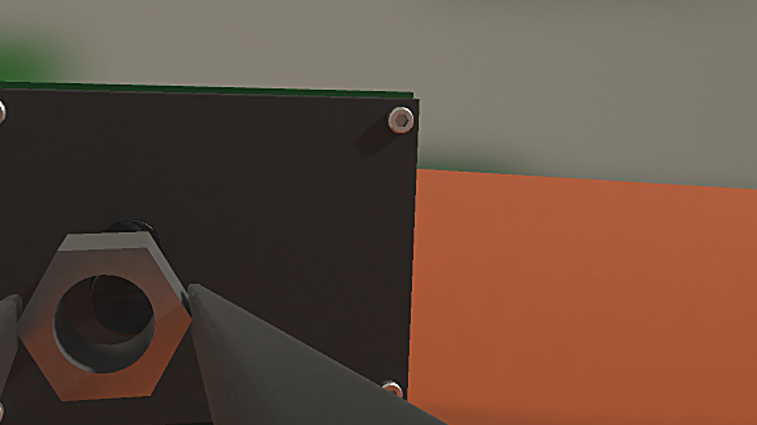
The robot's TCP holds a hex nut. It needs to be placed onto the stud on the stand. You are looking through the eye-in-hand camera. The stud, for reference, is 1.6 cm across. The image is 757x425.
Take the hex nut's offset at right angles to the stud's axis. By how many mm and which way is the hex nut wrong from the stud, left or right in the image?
4 mm left
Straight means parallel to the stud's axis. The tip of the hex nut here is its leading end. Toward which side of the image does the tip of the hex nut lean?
Right
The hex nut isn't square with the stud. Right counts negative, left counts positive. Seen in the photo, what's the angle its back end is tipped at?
3°
